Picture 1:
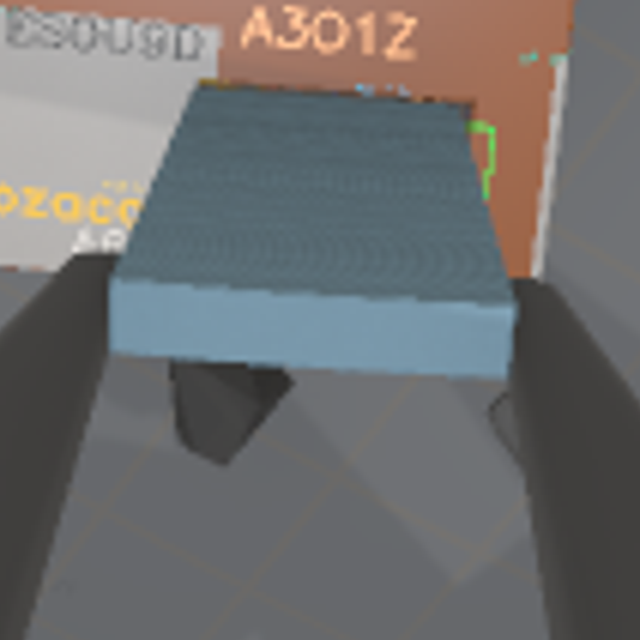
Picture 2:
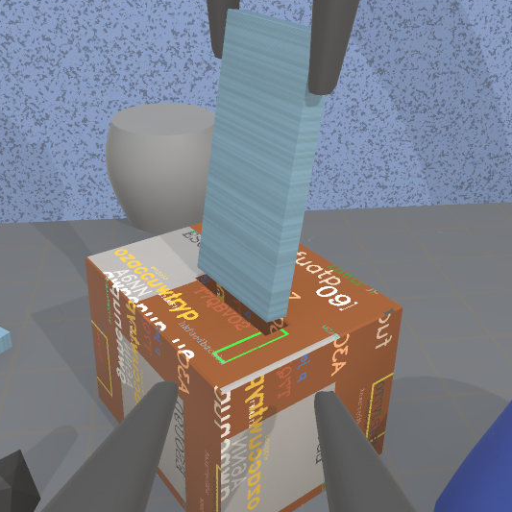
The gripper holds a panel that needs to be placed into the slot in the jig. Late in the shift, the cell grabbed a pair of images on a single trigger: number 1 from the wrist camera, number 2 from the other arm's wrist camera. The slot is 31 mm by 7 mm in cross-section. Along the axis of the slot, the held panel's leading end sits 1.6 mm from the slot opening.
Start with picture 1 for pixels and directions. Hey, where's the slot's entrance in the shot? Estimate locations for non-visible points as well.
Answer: (333, 122)
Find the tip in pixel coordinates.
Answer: (324, 121)
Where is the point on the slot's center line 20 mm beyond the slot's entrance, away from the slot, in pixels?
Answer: (326, 192)
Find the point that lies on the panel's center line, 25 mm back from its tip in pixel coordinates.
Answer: (320, 181)
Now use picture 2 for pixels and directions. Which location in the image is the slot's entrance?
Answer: (239, 299)
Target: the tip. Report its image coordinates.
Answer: (239, 291)
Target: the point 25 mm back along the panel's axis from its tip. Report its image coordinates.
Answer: (252, 199)
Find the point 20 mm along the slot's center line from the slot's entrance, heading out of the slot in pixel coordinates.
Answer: (240, 228)
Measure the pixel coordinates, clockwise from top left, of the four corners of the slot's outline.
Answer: (194, 276), (216, 268), (289, 324), (265, 334)
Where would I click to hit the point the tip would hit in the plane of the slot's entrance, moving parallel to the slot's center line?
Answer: (239, 296)
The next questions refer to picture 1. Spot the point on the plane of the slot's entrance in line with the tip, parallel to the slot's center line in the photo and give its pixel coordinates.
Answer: (325, 116)
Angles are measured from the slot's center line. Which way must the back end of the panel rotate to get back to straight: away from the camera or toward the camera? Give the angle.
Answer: Away from the camera, 8°
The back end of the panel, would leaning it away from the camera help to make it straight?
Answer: Yes
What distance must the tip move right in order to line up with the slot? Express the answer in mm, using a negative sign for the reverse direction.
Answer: 1.0
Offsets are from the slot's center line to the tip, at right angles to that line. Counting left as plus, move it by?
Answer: -1.0 mm
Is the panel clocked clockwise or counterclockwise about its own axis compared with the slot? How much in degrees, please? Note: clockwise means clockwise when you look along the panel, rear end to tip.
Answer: 1° counterclockwise
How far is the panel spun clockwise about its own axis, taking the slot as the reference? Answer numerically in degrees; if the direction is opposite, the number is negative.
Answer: -1
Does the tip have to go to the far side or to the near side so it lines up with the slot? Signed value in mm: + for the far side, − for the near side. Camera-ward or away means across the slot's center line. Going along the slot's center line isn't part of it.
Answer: 0.6
